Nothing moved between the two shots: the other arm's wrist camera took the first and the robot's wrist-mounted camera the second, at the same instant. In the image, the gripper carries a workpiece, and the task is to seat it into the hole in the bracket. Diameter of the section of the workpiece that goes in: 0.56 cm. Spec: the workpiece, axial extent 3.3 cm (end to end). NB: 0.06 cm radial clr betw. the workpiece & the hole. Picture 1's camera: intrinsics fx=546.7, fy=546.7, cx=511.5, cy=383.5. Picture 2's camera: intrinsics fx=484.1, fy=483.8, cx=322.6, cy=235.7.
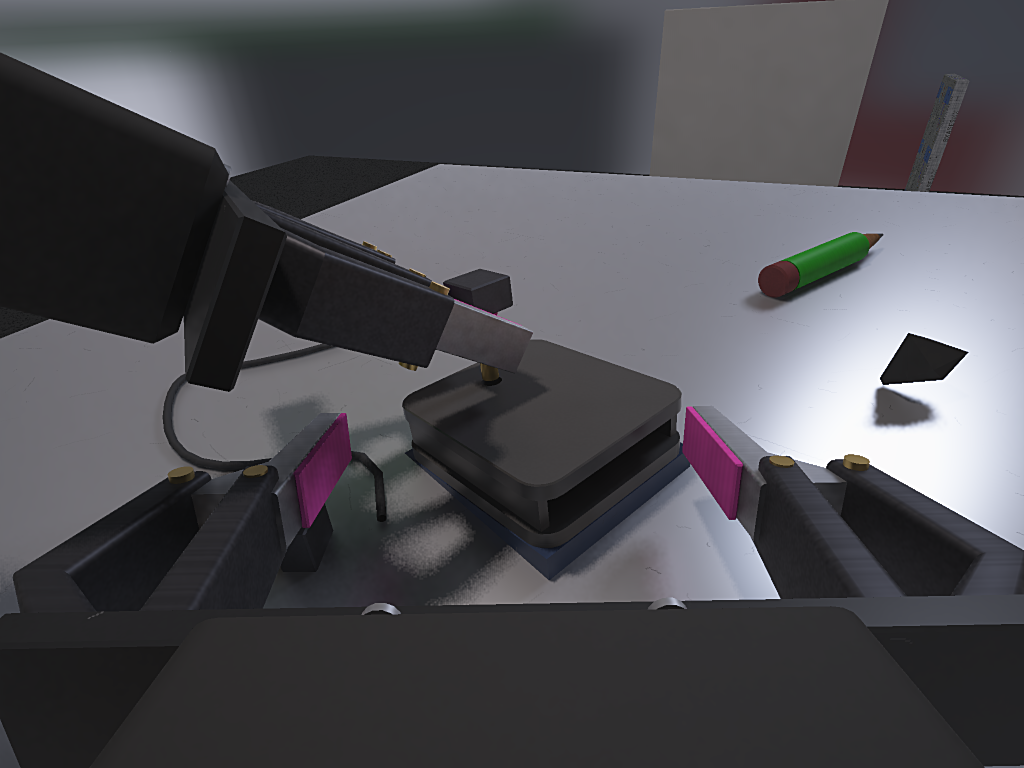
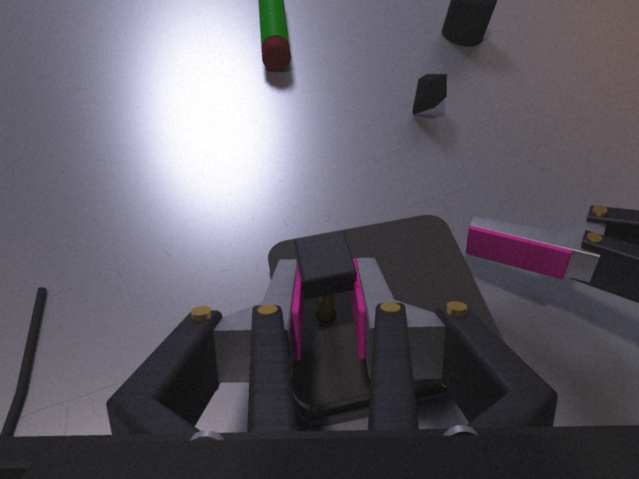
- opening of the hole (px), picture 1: (491, 380)
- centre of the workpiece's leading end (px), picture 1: (490, 377)
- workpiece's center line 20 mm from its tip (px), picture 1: (482, 319)
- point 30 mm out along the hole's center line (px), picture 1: (478, 293)
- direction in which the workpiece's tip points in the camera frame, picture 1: [0.11, 0.87, 0.47]
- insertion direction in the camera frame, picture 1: [0.11, 0.87, 0.47]
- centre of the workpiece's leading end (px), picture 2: (325, 312)
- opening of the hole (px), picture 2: (326, 314)
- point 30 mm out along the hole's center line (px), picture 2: (325, 263)
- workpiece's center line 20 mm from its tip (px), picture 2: (325, 280)
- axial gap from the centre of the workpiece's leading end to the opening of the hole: 1 mm
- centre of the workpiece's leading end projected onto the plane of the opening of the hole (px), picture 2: (325, 314)
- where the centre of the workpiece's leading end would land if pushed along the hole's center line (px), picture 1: (491, 380)
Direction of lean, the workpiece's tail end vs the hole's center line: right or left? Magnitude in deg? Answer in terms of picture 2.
0.0°
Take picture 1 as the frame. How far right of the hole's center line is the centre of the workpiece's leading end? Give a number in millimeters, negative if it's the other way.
0
